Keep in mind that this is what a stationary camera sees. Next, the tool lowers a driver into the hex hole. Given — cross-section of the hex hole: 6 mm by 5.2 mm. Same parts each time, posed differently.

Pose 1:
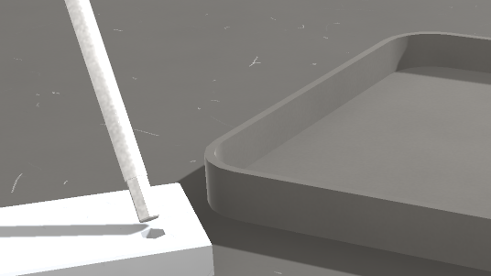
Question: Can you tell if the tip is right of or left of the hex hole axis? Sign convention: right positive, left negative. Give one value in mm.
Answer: -0.4

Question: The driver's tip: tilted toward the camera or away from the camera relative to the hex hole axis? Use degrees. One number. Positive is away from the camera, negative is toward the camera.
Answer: -33

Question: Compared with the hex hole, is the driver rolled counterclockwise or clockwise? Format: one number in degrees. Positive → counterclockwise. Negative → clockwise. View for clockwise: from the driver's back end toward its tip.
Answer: 0
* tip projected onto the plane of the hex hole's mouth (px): x=150, y=227

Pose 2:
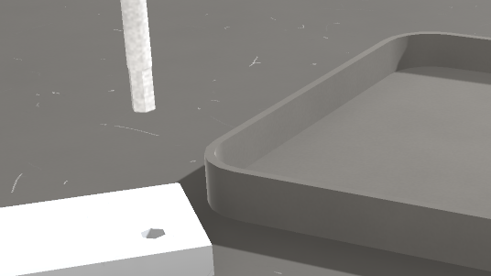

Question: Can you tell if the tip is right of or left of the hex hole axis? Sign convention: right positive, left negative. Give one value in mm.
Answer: 0.7

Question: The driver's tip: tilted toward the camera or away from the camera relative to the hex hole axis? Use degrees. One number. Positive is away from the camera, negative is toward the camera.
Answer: 0

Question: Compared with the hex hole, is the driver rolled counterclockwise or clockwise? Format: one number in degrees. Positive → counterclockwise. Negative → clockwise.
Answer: 0
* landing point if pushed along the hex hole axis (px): x=155, y=230

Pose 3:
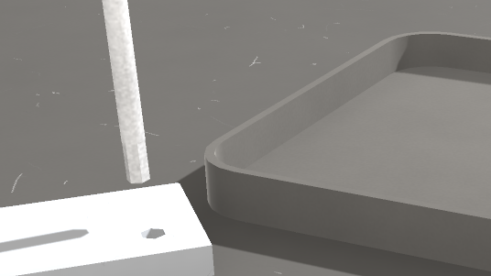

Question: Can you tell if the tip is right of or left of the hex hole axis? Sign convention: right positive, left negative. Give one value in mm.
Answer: -2.0

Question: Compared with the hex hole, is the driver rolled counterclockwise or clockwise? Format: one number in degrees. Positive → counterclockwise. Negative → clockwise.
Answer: 10
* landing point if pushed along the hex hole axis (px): x=142, y=221

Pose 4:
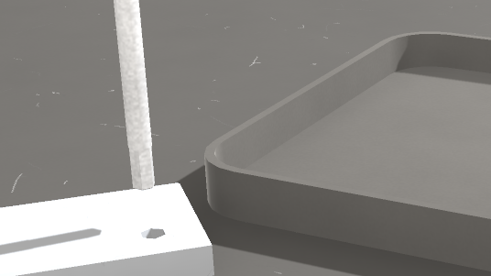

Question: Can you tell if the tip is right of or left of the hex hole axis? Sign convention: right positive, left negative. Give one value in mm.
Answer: -1.0

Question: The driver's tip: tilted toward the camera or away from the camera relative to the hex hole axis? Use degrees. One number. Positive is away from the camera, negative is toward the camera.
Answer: 0

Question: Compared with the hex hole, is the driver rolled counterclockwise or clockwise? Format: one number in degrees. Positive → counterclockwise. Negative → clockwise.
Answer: -17
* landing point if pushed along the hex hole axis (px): x=147, y=222
